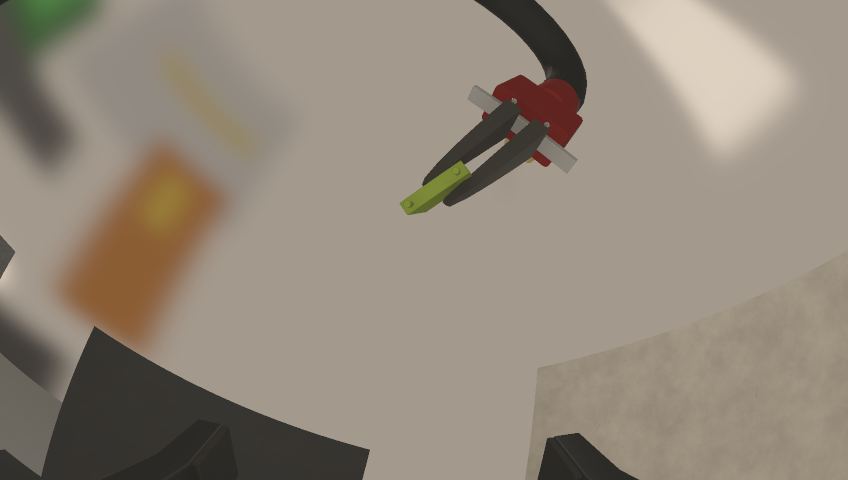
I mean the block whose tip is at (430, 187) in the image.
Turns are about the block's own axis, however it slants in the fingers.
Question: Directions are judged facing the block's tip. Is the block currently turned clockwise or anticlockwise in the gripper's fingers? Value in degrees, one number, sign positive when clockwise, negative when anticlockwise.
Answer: 17
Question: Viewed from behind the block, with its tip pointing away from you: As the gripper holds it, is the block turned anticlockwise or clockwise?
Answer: anticlockwise
